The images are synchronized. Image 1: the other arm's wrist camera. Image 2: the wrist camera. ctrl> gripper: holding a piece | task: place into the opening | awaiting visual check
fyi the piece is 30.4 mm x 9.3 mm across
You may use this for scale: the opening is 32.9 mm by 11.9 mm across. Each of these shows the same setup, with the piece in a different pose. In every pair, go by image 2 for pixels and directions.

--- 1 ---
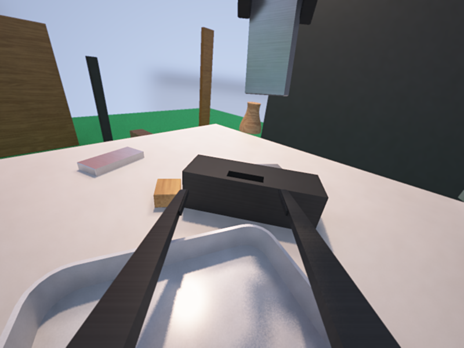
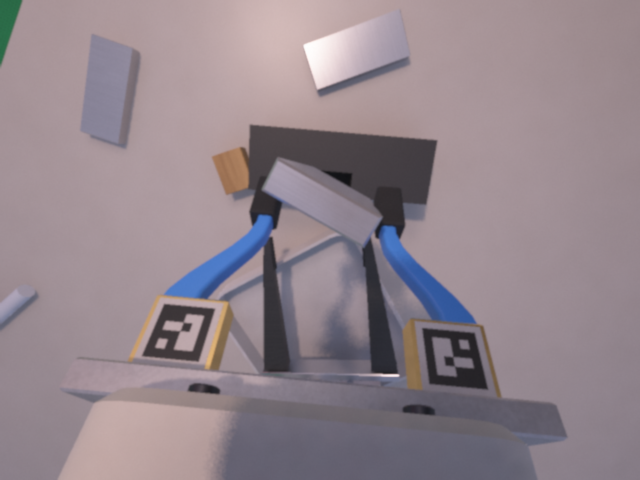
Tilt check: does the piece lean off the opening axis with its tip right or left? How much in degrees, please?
right, 4.1°

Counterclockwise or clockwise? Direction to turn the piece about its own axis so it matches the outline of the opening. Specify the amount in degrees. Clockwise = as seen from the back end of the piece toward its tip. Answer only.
counterclockwise, 23.9°

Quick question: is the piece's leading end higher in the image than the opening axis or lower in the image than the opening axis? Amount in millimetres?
lower, 1.1 mm

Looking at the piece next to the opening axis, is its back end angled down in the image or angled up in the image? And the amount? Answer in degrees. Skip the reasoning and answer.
up, 3.3°

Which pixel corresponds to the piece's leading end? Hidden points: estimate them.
x=336, y=191

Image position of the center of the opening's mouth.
x=327, y=179

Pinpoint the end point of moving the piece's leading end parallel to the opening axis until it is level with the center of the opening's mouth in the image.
x=335, y=181

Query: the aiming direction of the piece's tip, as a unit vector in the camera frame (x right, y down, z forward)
[0.11, -0.20, 0.97]

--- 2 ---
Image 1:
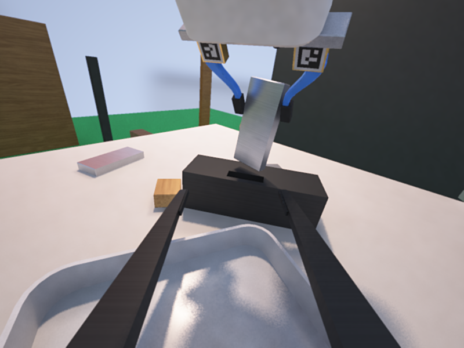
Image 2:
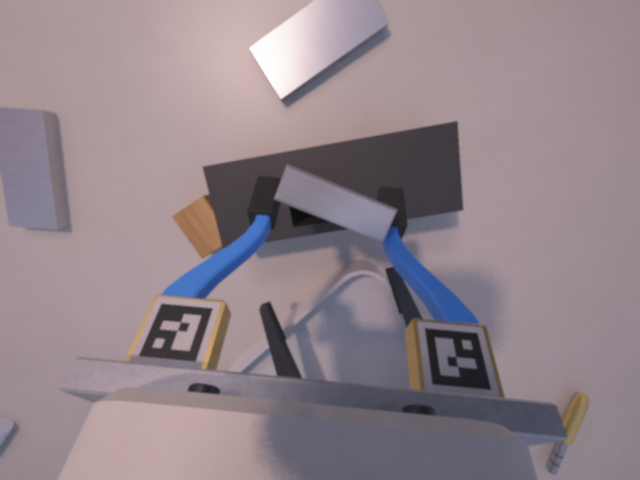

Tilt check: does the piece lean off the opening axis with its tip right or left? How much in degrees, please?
left, 4.8°

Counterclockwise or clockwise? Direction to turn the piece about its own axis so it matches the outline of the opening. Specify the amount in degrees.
counterclockwise, 31.6°

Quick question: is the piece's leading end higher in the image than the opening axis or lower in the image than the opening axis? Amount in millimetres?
higher, 11.1 mm

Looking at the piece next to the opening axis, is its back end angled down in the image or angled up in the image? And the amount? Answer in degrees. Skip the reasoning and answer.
up, 1.0°

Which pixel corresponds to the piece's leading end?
x=319, y=190

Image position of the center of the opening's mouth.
x=322, y=211

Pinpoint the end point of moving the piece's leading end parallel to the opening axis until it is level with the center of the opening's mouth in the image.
x=319, y=189

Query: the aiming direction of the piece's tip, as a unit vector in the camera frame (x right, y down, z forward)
[-0.06, -0.21, 0.98]

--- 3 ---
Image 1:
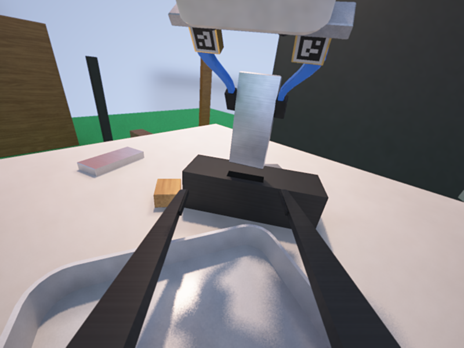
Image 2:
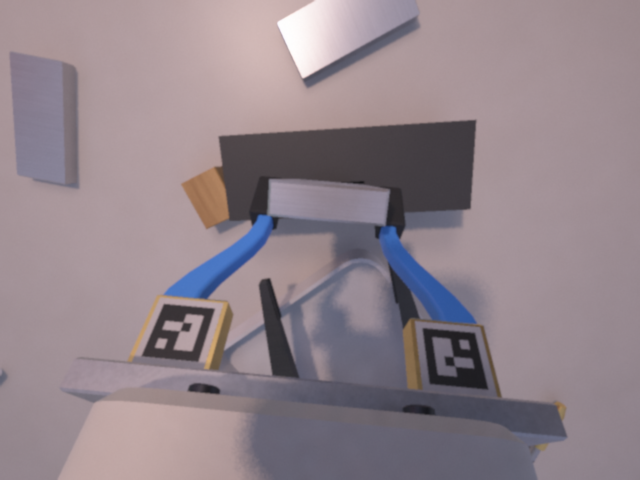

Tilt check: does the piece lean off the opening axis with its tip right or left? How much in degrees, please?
right, 0.3°

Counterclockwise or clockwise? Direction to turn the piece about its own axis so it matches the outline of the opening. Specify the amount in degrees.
counterclockwise, 7.9°

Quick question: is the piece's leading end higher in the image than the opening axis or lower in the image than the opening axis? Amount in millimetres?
higher, 2.4 mm

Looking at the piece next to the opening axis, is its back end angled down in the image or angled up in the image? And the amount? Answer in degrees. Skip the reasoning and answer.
up, 3.2°

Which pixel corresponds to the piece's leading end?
x=330, y=191

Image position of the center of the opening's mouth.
x=332, y=194

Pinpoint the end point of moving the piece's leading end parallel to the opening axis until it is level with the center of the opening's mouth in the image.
x=330, y=189

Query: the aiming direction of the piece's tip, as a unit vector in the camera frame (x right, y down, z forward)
[0.04, -0.19, 0.98]
